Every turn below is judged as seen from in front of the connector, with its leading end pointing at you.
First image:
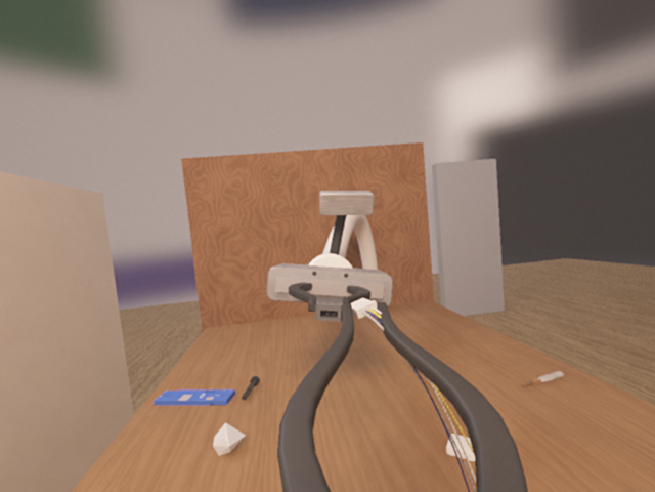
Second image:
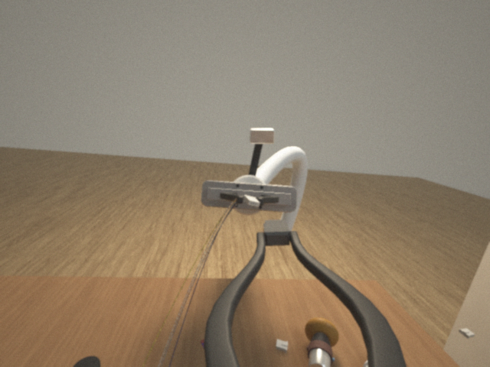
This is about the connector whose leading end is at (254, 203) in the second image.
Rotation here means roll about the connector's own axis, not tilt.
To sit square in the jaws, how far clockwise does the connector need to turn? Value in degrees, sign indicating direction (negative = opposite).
-16

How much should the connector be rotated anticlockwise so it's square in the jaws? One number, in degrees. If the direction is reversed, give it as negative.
16
